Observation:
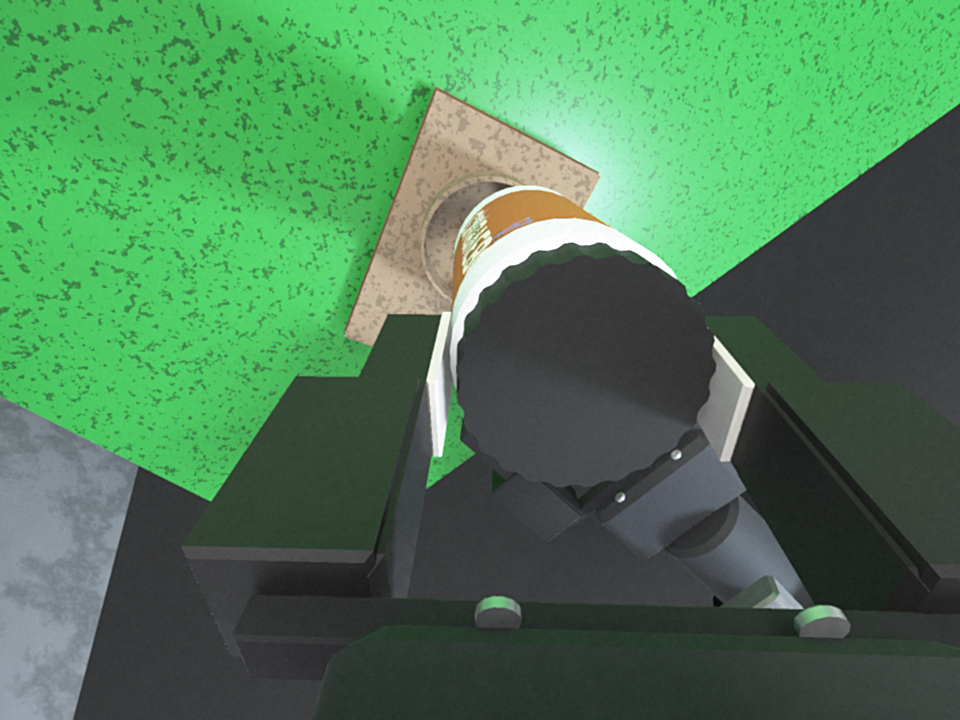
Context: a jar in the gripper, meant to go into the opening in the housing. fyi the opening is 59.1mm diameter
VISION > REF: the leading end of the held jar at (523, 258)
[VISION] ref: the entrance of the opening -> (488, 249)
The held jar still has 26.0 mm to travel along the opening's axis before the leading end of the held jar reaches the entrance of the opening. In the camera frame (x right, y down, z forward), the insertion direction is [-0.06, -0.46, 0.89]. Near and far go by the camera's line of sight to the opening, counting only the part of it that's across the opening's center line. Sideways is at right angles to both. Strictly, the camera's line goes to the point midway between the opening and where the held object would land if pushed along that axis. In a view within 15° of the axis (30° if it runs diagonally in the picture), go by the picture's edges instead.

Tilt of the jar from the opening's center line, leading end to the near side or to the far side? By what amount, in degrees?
far side, 3°
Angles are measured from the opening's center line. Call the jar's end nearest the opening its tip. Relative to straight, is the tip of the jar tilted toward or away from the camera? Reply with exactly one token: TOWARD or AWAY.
AWAY
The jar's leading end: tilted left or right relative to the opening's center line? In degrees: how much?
right, 1°
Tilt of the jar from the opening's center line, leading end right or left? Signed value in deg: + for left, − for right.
-1
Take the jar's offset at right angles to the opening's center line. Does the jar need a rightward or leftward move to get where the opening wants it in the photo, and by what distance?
Leftward, 12 mm
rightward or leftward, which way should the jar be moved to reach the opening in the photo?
leftward
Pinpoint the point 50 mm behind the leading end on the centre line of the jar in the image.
(541, 295)
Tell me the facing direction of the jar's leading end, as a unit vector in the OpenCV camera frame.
[-0.03, -0.42, 0.90]
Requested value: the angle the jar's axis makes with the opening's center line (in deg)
3°
